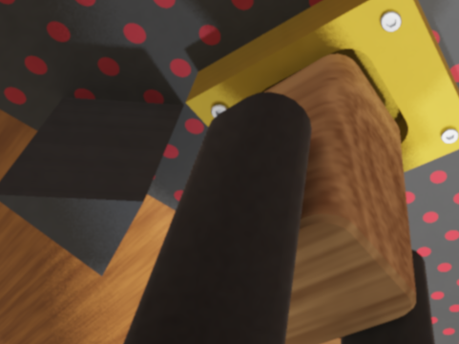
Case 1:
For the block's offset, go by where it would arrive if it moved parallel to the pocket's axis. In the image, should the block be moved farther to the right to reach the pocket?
Yes
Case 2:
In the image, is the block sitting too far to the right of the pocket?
No
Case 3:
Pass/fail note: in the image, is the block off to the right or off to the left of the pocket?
Off to the left
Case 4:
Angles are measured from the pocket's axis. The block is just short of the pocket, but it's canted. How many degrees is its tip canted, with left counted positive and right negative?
-2°
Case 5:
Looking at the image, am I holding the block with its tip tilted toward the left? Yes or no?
No
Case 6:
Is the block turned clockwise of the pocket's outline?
No.
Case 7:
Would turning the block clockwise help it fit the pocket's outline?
Yes.
